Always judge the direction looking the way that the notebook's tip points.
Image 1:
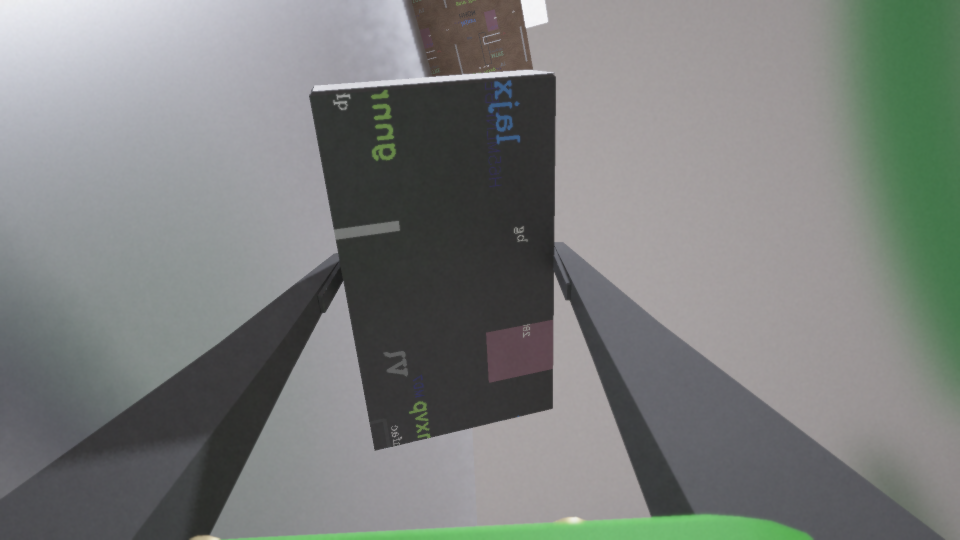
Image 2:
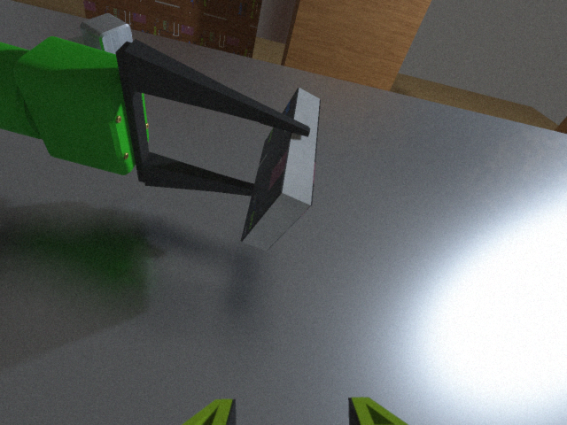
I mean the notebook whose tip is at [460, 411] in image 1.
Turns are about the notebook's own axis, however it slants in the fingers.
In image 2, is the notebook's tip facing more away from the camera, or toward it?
toward

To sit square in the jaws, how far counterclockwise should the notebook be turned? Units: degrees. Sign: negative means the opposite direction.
-14.3
